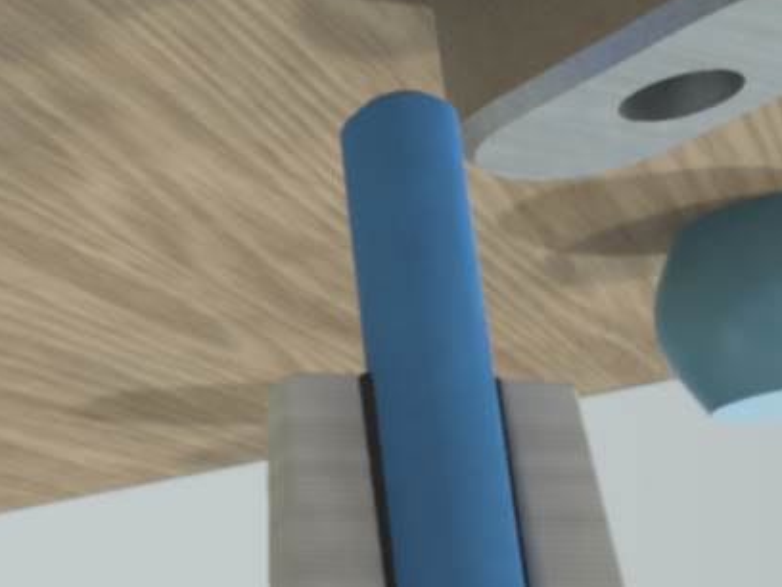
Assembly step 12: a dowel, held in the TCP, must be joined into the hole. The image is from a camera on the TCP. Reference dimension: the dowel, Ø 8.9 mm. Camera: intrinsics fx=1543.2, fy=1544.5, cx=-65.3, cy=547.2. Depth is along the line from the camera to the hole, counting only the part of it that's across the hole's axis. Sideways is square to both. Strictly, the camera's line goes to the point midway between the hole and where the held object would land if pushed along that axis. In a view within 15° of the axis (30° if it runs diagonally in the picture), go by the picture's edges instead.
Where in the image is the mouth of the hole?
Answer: [680, 96]
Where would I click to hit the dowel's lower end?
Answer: [396, 113]
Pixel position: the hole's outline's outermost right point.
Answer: [745, 81]
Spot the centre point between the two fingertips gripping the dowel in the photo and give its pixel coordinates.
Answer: [419, 385]
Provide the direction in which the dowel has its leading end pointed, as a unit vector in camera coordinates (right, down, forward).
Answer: [-0.01, -0.94, 0.33]
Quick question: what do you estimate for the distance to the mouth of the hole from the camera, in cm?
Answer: 14.2 cm
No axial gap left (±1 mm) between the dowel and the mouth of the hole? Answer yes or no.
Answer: yes
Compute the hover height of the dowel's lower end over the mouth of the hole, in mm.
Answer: 1 mm
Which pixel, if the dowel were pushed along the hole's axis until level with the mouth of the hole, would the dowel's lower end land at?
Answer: [394, 104]
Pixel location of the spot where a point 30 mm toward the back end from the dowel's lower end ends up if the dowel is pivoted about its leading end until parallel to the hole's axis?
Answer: [446, 488]
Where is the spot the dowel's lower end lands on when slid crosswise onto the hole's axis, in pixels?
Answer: [682, 105]
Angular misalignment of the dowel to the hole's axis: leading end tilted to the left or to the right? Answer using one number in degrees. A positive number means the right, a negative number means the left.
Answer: -0.6
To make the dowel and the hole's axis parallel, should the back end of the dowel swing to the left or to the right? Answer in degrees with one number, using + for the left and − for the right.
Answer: 0.6
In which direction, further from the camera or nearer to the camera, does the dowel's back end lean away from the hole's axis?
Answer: nearer
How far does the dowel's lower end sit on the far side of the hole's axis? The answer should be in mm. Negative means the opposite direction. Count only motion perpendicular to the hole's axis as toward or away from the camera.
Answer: -12
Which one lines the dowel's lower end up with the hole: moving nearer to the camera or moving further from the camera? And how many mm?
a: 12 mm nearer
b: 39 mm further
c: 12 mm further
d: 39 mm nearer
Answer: c
